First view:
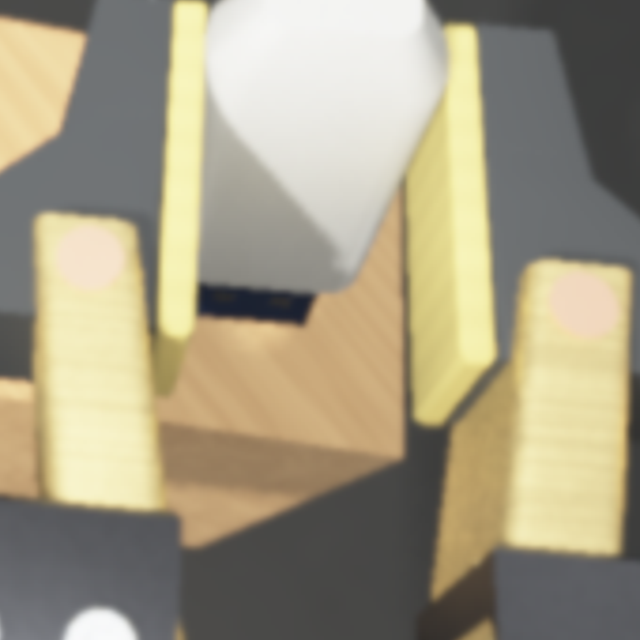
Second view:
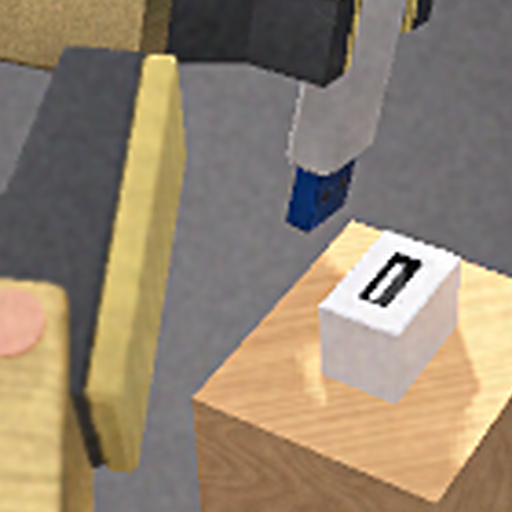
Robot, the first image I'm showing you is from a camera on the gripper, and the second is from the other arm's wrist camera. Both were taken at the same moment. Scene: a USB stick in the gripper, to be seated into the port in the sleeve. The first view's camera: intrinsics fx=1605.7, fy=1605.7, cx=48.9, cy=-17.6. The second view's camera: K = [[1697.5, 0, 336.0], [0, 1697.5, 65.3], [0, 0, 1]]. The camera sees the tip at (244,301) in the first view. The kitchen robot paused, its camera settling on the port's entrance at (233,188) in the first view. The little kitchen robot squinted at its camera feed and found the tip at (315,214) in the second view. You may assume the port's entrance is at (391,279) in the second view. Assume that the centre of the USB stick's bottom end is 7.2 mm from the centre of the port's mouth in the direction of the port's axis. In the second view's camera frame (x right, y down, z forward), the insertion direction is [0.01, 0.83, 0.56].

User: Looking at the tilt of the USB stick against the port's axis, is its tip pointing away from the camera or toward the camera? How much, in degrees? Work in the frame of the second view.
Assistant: Toward, 6.8°
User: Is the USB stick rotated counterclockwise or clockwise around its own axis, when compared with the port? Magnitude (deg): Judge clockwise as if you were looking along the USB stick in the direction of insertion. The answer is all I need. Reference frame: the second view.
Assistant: 0.0°
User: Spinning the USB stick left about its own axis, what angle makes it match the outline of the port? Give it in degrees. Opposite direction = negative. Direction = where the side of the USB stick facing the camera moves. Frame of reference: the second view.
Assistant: 0.0
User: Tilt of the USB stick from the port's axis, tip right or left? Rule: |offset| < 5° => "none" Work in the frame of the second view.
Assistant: Left
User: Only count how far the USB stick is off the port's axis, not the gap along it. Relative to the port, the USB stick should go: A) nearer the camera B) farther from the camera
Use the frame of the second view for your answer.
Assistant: A
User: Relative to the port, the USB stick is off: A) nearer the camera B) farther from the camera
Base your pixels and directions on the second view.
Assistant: B
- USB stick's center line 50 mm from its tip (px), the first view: (336,20)
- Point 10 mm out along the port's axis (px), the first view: (265,155)
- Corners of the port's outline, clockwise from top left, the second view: (395,251), (424,262), (386,309), (356,297)
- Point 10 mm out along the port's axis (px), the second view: (392,230)
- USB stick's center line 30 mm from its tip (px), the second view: (352,50)
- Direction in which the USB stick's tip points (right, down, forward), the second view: [-0.20, 0.87, 0.45]
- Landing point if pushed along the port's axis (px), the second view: (316,248)
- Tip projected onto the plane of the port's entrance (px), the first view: (220,319)
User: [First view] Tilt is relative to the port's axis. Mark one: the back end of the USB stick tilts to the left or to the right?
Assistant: left
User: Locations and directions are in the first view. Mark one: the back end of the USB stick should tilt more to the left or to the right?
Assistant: right
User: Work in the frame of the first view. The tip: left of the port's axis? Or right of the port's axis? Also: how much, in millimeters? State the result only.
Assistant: Left, 2.1 mm
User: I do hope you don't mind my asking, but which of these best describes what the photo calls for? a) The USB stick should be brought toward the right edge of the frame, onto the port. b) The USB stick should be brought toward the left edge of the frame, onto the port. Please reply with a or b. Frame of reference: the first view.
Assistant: a
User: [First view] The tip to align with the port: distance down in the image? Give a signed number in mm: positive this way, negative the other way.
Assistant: -14.2
